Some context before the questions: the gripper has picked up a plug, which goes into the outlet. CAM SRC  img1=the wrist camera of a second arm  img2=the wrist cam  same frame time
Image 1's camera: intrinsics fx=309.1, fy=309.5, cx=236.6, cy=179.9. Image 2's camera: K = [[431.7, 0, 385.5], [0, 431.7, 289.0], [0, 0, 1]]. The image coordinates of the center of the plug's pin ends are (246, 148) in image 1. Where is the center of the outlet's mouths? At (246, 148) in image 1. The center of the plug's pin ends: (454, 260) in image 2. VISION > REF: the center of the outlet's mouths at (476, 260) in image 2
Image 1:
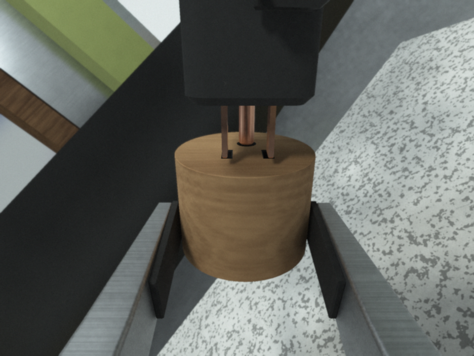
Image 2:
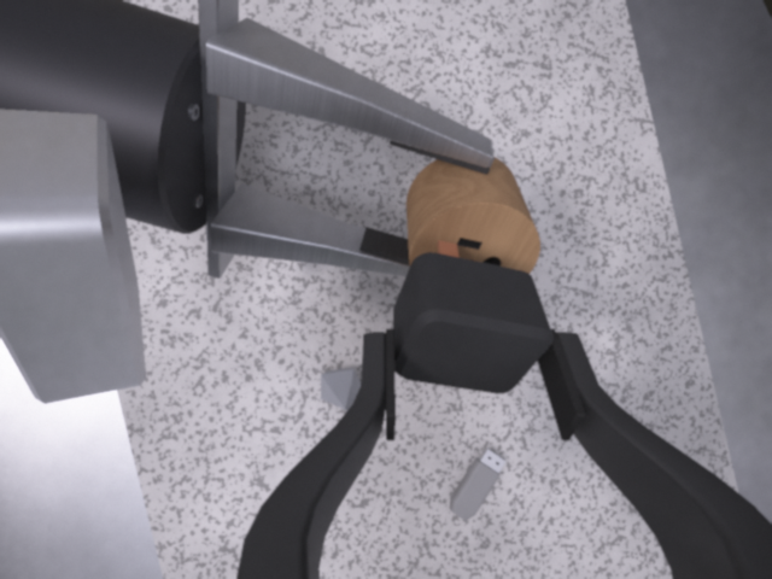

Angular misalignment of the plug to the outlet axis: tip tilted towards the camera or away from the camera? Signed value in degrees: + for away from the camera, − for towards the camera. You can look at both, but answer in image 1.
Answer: 0
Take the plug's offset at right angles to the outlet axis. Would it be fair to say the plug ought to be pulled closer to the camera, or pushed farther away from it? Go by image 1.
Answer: pushed
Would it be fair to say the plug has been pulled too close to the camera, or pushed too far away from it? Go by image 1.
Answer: pulled
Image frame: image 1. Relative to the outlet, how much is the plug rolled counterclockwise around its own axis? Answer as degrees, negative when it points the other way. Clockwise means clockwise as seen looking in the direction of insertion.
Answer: 0
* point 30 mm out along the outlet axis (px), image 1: (248, 49)
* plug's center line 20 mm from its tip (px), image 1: (247, 78)
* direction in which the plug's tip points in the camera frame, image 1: [0.00, 0.91, 0.41]
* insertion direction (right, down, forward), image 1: [0.00, 0.91, 0.41]
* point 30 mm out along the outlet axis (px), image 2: (491, 325)
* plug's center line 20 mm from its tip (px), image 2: (461, 302)
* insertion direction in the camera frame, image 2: [0.00, -0.70, 0.72]
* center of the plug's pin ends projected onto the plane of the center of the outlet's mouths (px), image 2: (453, 255)
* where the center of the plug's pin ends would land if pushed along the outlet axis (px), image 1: (246, 157)
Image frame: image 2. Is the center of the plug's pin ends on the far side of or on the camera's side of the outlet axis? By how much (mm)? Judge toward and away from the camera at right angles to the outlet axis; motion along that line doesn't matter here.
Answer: 4.6 mm to the camera's side
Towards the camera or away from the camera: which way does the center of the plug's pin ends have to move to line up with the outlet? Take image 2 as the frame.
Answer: away
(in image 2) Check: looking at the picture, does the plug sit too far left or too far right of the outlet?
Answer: Too far left
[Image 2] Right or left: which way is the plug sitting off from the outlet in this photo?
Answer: left
